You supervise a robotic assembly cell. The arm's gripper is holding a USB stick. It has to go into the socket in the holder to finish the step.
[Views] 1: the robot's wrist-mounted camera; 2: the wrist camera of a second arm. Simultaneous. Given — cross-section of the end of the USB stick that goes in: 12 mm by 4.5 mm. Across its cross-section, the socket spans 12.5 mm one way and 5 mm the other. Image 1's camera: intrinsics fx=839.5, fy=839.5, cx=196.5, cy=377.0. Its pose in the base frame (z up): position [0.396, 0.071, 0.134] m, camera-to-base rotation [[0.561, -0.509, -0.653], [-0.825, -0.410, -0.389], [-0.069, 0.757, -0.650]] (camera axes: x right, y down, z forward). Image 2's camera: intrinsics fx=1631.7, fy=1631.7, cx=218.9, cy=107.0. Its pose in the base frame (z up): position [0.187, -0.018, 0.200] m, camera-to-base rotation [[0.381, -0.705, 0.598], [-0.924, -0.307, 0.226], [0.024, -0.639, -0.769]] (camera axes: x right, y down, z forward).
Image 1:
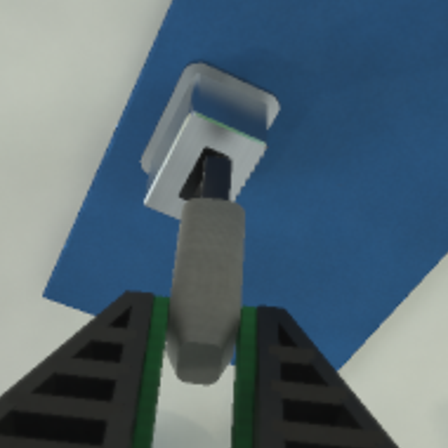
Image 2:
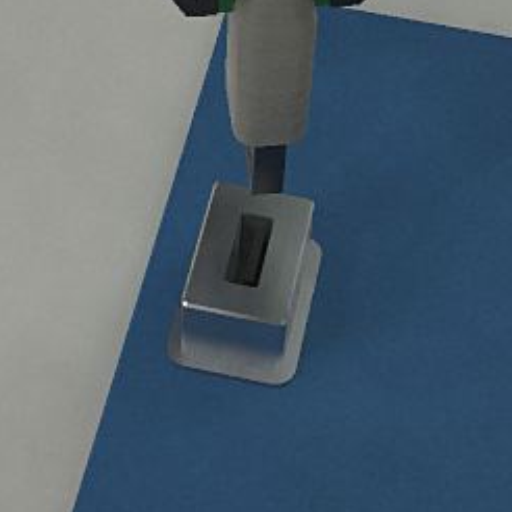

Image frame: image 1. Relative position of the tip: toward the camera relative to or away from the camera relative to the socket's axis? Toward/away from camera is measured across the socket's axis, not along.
Toward
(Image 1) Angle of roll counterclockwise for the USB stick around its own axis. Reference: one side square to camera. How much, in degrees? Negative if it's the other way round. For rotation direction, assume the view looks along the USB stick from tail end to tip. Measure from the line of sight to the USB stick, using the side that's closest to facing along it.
-1.8
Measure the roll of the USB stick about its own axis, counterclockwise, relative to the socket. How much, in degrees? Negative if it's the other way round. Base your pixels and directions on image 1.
19.3
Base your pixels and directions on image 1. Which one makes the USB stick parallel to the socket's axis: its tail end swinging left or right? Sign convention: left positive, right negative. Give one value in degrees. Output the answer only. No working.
0.0
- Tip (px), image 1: (215, 186)
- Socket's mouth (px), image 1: (203, 177)
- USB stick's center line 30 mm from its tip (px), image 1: (203, 313)
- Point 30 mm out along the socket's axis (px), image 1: (191, 290)
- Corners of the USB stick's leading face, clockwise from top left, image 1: (205, 155), (232, 158), (224, 216), (198, 213)
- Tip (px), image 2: (261, 161)
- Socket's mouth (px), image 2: (249, 249)
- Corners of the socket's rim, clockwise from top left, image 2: (241, 212), (274, 218), (257, 288), (223, 281)
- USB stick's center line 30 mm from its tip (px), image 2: (271, 16)
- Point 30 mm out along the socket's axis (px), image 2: (258, 117)
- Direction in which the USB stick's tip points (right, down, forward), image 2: [-0.02, 0.64, 0.77]
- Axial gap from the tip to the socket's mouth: 11.7 mm
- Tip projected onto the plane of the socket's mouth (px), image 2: (257, 210)
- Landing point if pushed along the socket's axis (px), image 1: (218, 146)
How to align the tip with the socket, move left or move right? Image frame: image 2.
Left
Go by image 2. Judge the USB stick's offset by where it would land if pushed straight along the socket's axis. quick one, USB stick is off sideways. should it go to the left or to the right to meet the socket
to the left
